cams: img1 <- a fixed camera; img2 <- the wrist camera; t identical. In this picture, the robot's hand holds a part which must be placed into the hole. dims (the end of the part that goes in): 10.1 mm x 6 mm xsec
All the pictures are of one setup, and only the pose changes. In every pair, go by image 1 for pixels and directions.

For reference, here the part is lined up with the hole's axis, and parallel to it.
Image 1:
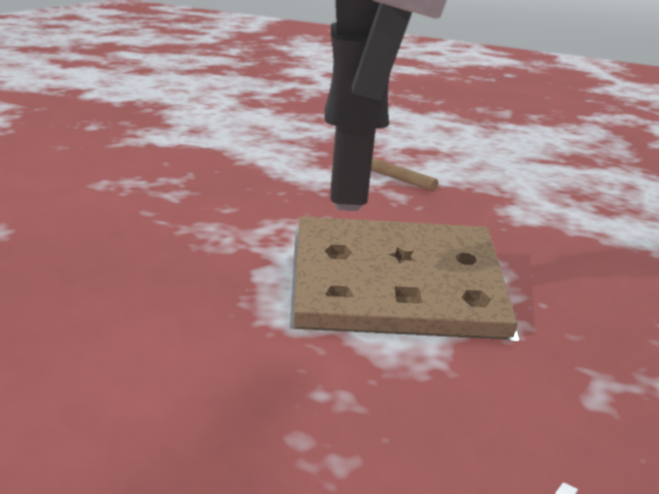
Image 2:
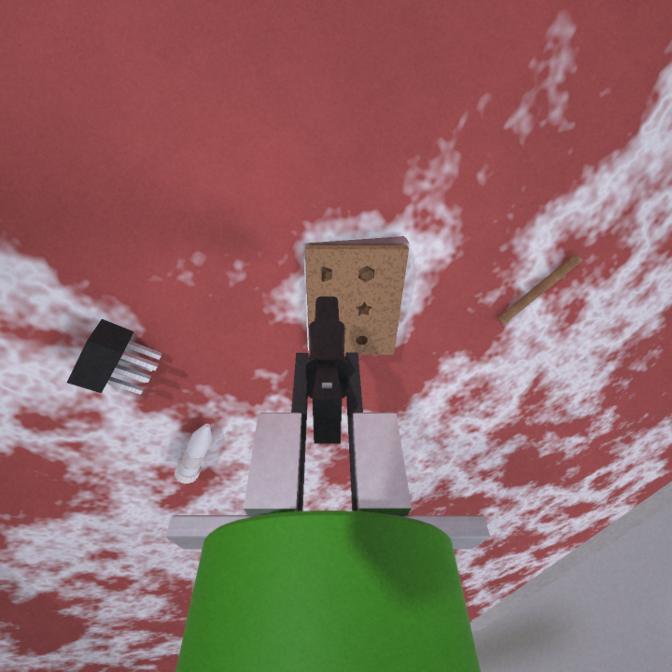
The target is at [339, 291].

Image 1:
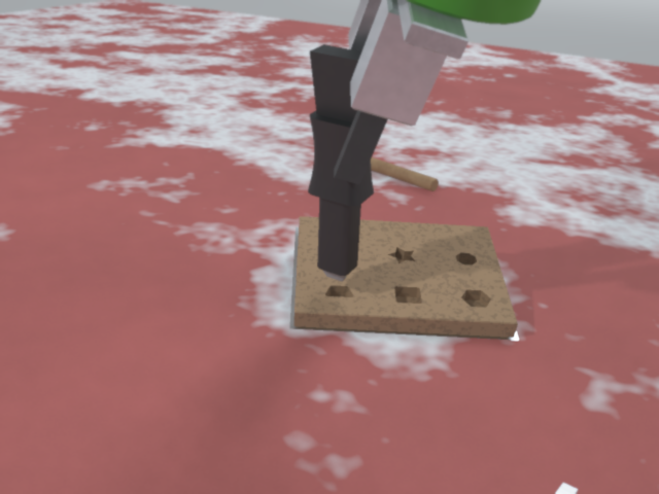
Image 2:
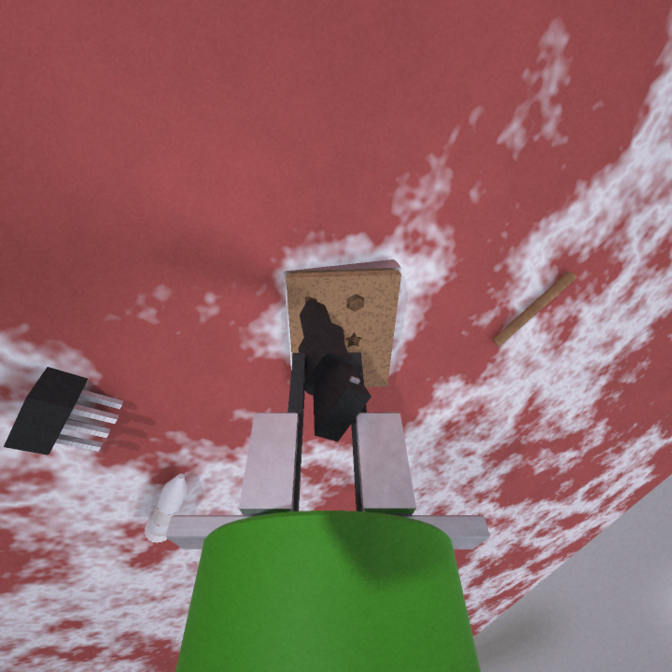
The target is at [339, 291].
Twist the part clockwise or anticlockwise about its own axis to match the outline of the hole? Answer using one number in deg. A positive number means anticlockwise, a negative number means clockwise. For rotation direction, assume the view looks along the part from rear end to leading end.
29.7
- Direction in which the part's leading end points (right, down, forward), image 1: [-0.03, 0.87, 0.50]

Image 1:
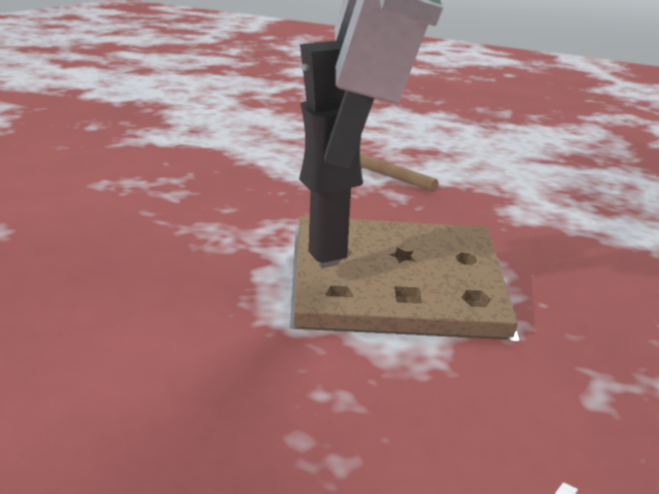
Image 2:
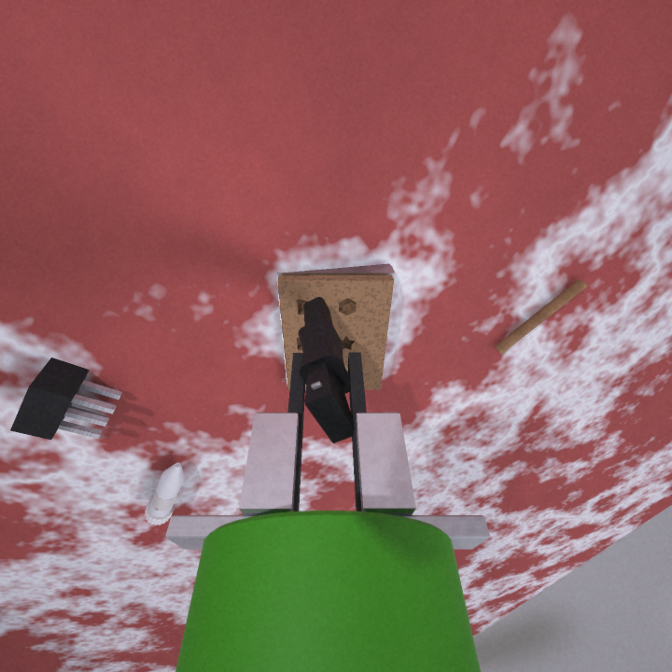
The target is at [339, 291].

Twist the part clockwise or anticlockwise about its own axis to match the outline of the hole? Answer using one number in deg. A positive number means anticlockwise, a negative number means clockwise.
-24.9
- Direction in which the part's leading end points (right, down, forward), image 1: [-0.04, 0.87, 0.50]

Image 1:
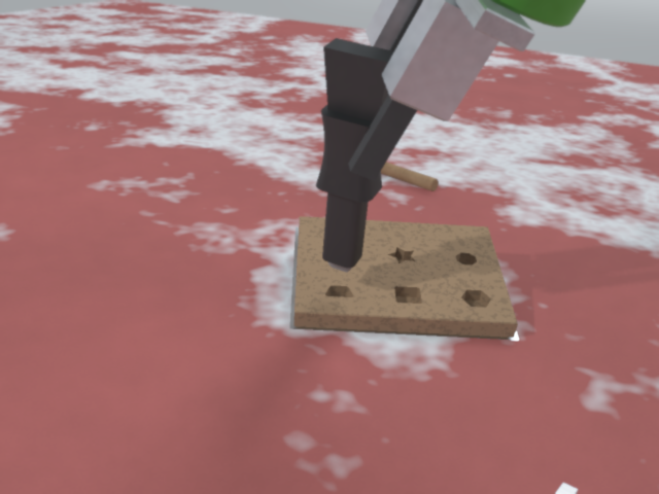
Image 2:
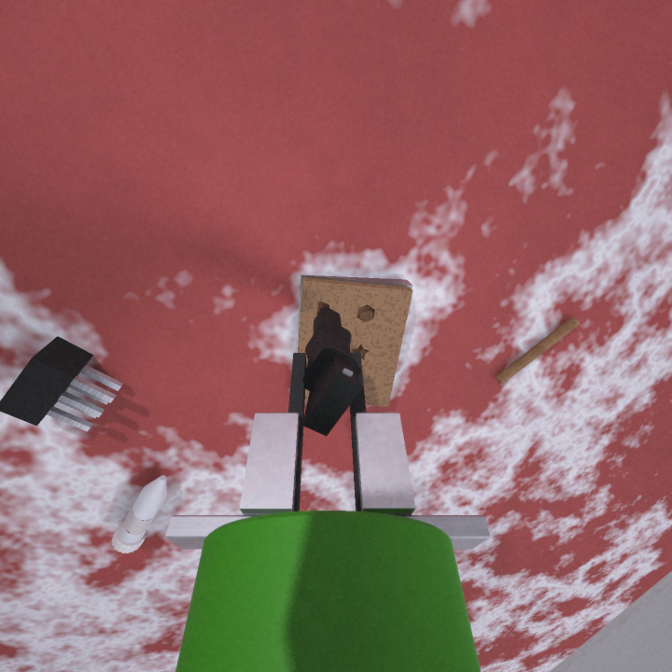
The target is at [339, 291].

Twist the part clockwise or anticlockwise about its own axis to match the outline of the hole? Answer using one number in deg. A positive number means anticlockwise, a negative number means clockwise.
24.9
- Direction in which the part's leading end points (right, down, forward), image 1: [-0.07, 0.82, 0.57]
